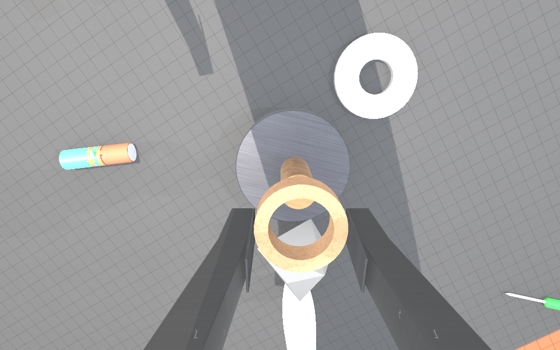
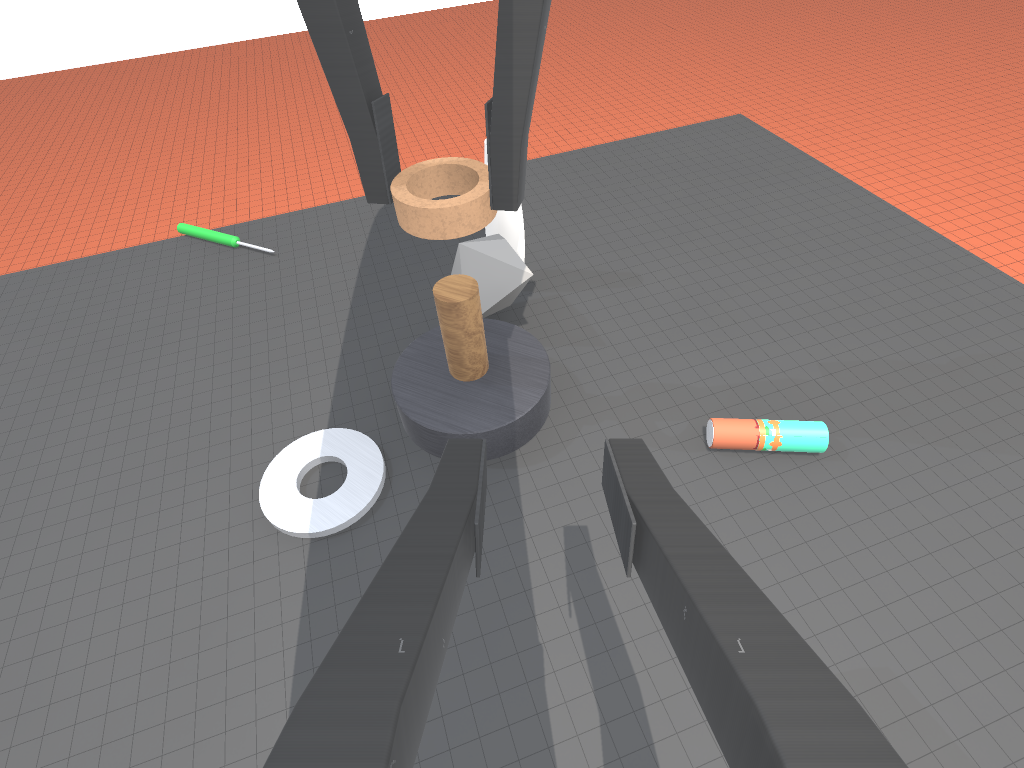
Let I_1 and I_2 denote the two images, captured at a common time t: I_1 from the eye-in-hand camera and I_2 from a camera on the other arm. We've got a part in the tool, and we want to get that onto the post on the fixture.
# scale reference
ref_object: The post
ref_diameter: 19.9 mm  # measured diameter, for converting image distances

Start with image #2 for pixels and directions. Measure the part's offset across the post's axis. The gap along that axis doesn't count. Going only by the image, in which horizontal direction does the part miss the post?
Rightward
